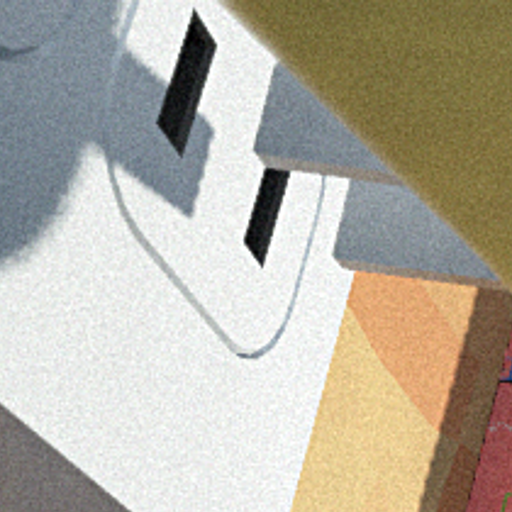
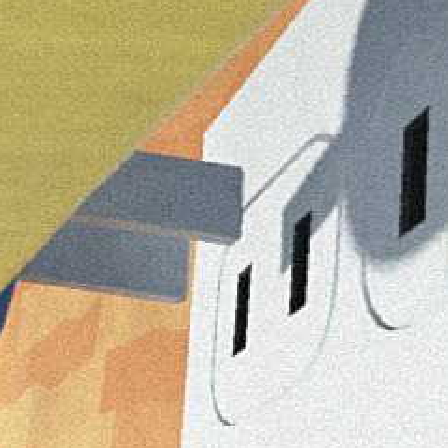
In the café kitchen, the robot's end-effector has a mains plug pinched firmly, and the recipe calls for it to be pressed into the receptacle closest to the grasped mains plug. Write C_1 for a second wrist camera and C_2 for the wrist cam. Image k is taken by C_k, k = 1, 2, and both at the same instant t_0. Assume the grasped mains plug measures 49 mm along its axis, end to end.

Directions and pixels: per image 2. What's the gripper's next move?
Twist the mains plug 4.0 degrees clockwise, as seen from its back end. Shift the mains plug 3.3 mm down in the image and 1.5 mm farther from the camera. Then slide it straight in.
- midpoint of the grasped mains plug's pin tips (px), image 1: (306, 168)
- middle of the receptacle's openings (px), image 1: (230, 146)
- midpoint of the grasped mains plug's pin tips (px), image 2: (212, 240)
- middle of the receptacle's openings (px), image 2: (269, 288)
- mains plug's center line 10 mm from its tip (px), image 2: (99, 223)
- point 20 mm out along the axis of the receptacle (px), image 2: (47, 255)
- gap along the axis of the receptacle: 6.3 mm
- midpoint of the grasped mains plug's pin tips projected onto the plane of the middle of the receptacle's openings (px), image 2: (283, 251)
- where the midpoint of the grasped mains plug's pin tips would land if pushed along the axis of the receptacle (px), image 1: (202, 154)
